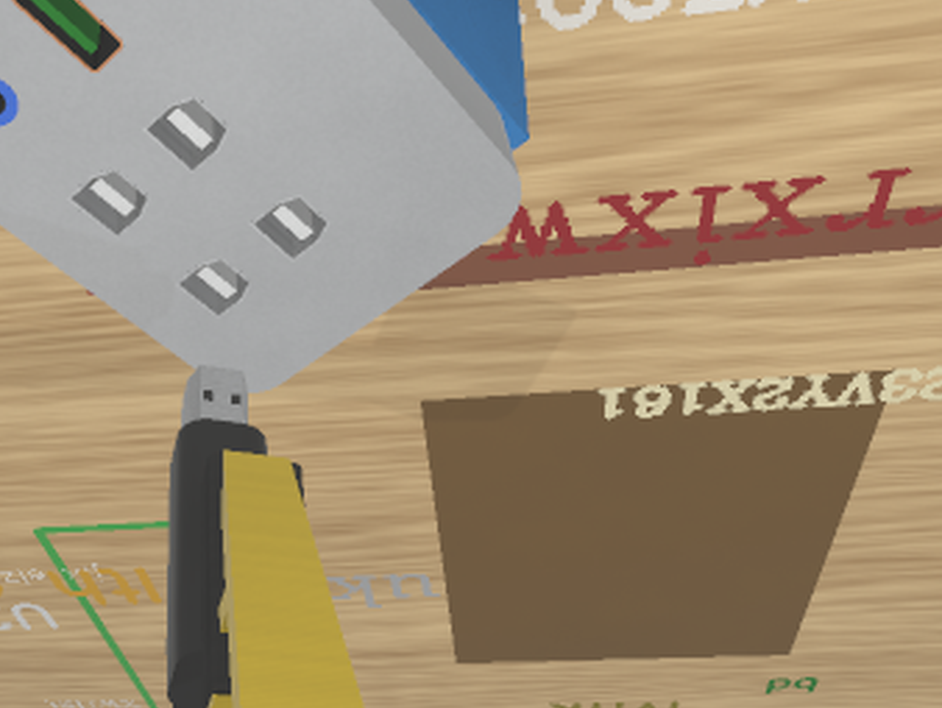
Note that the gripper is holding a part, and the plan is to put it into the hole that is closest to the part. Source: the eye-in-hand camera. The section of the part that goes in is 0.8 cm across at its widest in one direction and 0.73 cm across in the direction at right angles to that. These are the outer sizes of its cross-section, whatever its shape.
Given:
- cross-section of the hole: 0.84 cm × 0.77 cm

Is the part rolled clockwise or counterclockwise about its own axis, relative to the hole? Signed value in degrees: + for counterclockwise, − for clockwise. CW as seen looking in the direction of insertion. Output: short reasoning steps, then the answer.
Across its leading end, its midline runs from (186, 382) to (246, 390)
Matched to the hole, that would run from (194, 370) to (237, 402)
So it's rolled about 34° counterclockwise
So: +34

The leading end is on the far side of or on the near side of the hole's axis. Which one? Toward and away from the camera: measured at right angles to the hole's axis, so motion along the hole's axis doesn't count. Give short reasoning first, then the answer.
Leading end at (216, 386), hole at (216, 286)
Gap along the axis ≈ 26.4 mm
Pushed straight in, it lands at (215, 262)
Its miss has a component of 23.5 px to the near side
Scale that way ≈ 5.44 px/mm
Offset = 23.5 / 5.44 = 4.3 mm
So: near side
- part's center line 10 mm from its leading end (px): (217, 441)
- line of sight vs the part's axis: 44°
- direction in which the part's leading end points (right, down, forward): [-0.06, -0.77, 0.63]
